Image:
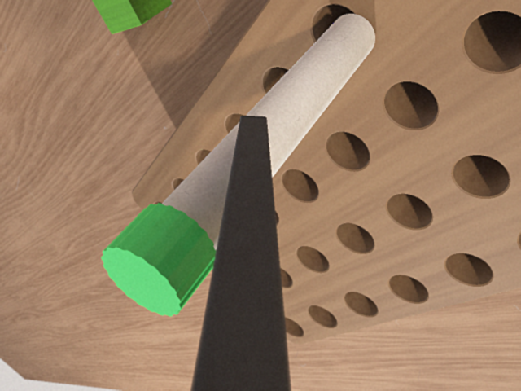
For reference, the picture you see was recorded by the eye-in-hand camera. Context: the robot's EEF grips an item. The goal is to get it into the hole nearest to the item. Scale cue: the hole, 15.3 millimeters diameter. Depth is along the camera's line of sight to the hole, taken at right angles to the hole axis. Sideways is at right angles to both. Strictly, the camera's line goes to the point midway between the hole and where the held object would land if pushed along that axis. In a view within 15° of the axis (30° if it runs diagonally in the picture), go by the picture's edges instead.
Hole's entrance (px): (336, 32)
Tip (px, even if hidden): (354, 34)
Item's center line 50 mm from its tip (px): (266, 136)
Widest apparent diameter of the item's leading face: 41 px
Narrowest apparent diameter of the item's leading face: 37 px
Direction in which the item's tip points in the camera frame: [0.48, -0.62, 0.62]
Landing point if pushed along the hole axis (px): (354, 34)
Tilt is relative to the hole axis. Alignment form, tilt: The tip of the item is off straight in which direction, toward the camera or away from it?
The tip is off straight by 2.2° away from the camera.
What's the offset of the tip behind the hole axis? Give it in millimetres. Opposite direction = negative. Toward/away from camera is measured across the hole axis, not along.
-3.6
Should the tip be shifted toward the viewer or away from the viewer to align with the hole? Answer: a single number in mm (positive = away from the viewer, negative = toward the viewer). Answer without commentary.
3.6
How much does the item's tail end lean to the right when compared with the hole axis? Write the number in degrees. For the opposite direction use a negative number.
0.2
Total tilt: 2.2°
